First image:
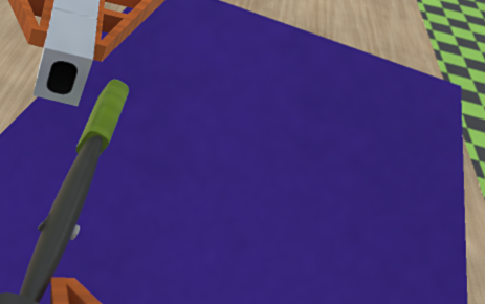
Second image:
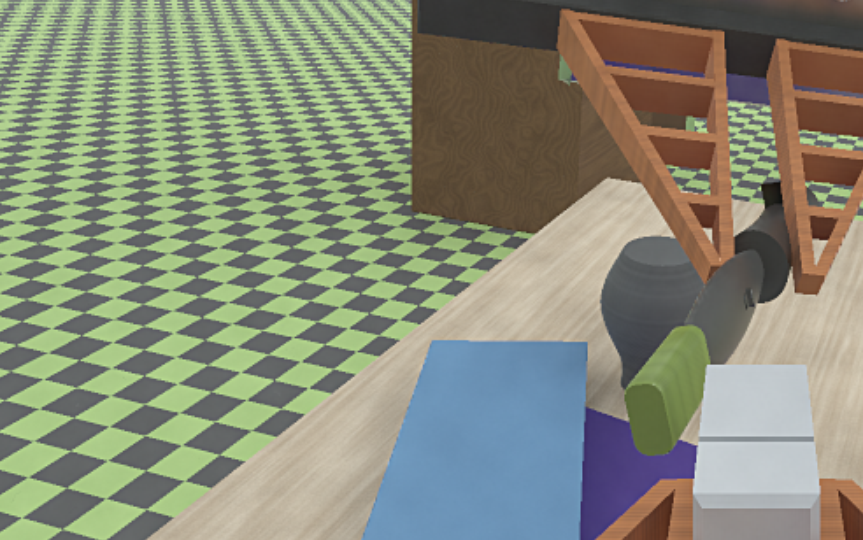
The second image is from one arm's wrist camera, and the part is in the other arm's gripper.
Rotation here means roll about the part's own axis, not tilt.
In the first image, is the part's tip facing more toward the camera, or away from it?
away
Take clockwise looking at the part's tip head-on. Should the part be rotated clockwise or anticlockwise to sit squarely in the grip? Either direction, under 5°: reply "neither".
clockwise
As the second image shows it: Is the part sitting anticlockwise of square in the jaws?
yes
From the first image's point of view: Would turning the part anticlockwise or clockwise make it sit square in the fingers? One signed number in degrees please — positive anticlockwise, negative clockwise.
21
